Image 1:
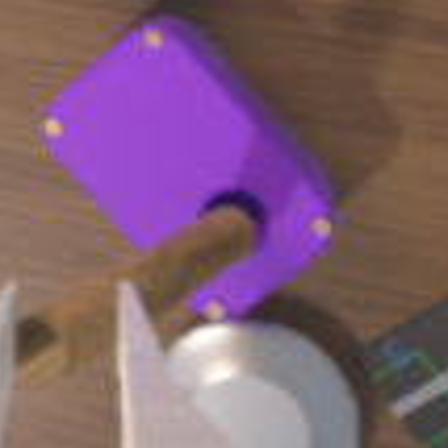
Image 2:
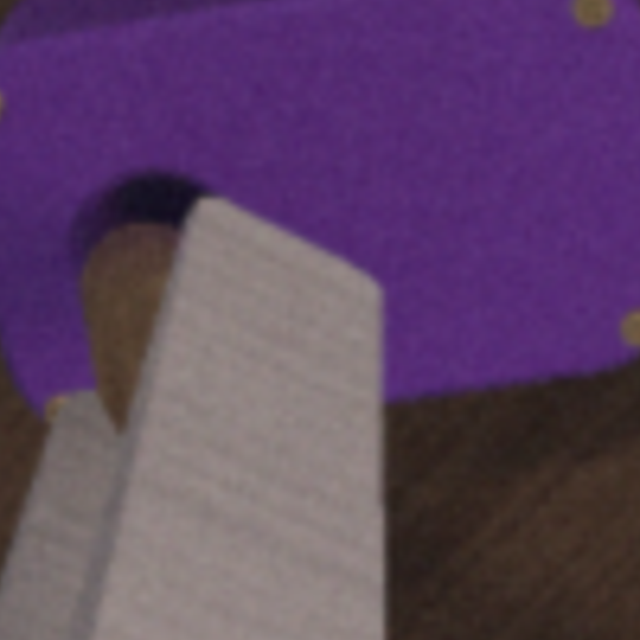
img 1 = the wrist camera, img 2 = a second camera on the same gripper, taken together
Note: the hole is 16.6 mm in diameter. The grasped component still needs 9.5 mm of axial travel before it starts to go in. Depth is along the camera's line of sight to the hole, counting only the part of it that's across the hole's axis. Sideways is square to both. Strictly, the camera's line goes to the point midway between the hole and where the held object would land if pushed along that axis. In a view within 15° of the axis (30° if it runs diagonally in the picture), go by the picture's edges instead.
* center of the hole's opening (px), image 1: [234, 222]
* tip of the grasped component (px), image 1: [231, 233]
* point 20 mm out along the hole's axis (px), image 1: [228, 248]
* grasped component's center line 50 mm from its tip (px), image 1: [118, 302]
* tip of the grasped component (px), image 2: [146, 289]
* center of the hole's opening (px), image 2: [157, 253]
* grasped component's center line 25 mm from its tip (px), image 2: [157, 308]
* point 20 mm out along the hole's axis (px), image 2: [129, 333]
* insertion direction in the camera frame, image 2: [-0.03, -0.42, 0.91]
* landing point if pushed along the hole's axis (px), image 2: [159, 253]
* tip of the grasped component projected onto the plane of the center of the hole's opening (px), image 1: [234, 222]
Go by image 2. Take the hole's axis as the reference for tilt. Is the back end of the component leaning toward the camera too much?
Yes
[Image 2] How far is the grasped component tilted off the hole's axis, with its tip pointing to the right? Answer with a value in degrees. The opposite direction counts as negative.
-4
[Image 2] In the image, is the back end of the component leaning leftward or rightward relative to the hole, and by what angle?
Rightward, 4°
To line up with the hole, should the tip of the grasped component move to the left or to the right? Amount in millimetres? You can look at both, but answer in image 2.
0 mm
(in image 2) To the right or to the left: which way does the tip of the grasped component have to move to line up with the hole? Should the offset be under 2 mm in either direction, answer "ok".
ok
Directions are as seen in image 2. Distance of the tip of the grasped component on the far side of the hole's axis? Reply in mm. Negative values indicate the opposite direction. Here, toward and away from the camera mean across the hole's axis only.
0
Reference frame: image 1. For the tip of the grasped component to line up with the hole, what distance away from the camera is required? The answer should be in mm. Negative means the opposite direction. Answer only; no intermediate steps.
0
